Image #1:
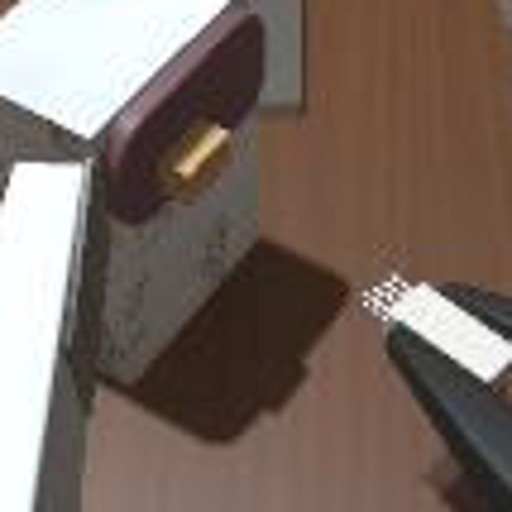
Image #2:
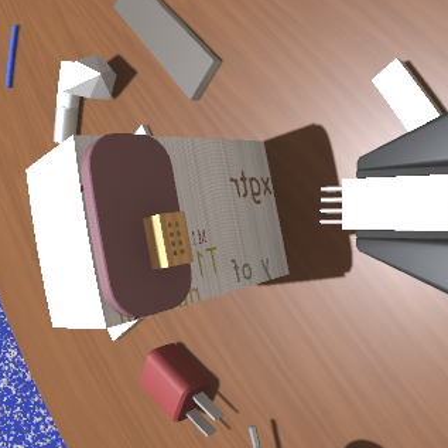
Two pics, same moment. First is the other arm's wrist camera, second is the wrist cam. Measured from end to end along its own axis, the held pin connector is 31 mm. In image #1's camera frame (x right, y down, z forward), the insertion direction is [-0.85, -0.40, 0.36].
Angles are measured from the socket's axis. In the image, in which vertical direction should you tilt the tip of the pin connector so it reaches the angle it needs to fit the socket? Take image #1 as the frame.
Down
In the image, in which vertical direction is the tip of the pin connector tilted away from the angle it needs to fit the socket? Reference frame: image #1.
Up
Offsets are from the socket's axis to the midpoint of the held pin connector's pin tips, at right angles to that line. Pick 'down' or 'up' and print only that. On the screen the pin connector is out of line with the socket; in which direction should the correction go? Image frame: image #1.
up
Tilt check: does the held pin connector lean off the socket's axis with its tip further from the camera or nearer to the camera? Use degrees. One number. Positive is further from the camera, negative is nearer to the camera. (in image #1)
+4.7
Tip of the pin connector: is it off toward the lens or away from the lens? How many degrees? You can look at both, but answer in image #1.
Away from the lens, 4.7°
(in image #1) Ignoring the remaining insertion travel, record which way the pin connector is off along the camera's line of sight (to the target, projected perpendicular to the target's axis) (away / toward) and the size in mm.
Away, 10.7 mm
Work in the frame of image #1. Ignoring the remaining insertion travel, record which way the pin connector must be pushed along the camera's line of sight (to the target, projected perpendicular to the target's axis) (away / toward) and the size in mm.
Toward, 10.7 mm
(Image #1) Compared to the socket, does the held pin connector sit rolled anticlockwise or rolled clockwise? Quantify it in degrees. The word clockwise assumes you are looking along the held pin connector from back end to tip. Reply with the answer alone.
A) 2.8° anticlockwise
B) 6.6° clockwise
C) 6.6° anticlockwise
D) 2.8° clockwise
B
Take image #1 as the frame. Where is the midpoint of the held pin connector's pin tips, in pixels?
[377, 289]
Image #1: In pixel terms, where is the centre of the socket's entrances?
[209, 169]
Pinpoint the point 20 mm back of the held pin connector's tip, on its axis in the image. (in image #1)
[455, 344]
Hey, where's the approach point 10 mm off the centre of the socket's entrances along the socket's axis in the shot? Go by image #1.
[250, 189]
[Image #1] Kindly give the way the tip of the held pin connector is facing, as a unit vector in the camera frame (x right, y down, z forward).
[-0.75, -0.51, 0.43]
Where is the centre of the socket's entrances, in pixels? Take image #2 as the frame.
[176, 238]
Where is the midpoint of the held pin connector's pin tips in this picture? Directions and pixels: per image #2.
[324, 205]
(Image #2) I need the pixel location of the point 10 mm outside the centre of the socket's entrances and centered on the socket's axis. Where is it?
[200, 232]
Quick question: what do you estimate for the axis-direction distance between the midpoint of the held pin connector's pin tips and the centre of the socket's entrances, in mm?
39.9
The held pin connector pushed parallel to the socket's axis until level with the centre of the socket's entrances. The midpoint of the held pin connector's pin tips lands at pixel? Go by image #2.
[209, 231]
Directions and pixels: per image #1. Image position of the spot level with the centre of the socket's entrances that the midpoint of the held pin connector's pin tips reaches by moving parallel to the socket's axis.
[214, 208]
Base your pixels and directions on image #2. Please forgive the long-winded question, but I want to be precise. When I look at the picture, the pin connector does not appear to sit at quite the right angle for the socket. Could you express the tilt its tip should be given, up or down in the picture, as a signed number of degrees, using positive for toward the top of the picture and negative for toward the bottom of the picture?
-9.5°
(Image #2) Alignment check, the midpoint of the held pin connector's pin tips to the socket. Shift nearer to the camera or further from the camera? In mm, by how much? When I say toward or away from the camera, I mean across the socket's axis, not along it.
12.6 mm nearer
